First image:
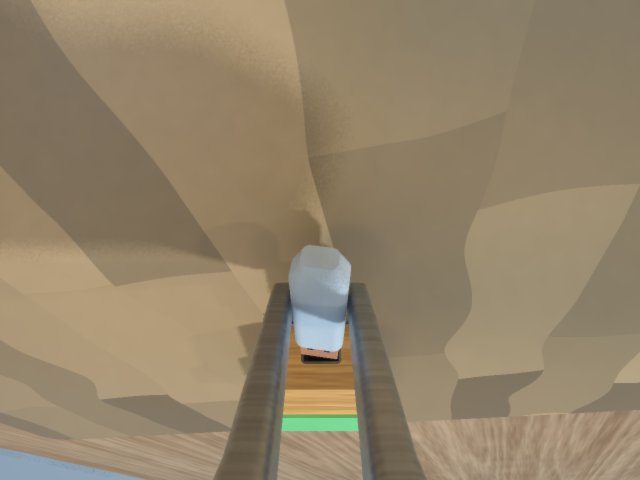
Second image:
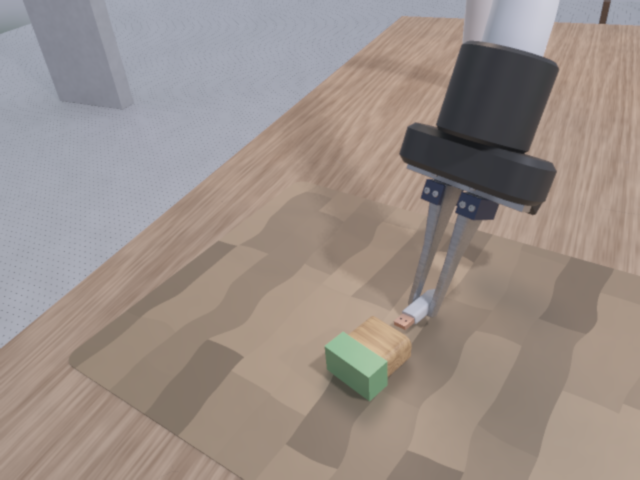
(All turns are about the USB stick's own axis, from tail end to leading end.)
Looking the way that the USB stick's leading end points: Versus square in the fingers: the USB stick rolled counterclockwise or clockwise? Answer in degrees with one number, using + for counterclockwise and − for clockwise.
-8.7
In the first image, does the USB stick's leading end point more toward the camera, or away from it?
Away
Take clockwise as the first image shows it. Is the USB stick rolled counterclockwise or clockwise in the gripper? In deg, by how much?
8.7 degrees clockwise
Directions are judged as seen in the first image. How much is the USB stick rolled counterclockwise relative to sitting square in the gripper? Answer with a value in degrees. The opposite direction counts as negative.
-8.7
